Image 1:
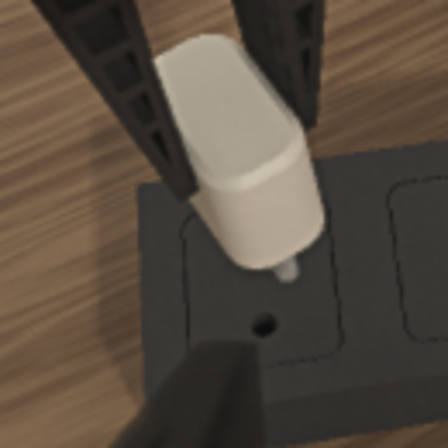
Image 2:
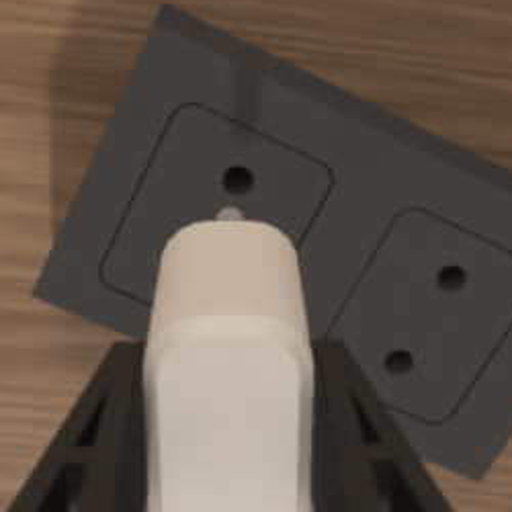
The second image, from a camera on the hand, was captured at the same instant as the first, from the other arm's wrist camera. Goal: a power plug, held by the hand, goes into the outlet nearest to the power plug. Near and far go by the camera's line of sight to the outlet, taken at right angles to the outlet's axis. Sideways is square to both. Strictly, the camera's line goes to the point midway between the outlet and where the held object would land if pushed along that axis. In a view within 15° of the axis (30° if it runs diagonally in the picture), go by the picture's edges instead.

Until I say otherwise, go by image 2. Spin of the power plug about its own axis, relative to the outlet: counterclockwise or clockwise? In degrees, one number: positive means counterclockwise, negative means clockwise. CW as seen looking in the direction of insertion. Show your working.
Across its tip, its midline runs from (217, 275) to (243, 275)
Matched to the outlet, that would run from (218, 270) to (242, 280)
So it's rolled about 26° counterclockwise
Answer: 26
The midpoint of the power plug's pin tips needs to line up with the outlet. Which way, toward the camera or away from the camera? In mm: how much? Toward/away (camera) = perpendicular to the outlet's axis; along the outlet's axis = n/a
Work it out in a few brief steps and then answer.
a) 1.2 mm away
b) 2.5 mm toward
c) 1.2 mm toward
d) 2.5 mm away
Image 2: tip at (230, 275), outlet at (214, 227)
Image 1: tip at (262, 237), outlet at (260, 282)
Let g be the gap along the axis, d the offset away from image 2's camera, and s the offset to the right in image 2
s ≈ 2.8 mm
In image 2 it looks 7.5 mm out along the axis: 0.37 g + 0.93 d - 0.02 s = 7.5
In image 1 it looks 8.2 mm out along the axis: 0.5 g - 0.84 d + 0.2 s = 8.2
Solving: g = 17.3 mm, d = 1.2 mm
Answer: c
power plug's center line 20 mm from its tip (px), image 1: (244, 183)
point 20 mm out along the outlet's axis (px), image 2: (212, 275)
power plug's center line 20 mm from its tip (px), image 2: (229, 338)
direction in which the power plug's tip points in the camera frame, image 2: [-0.01, -0.38, 0.92]
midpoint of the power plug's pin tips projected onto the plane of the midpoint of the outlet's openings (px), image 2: (230, 233)
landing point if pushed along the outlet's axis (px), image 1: (275, 279)
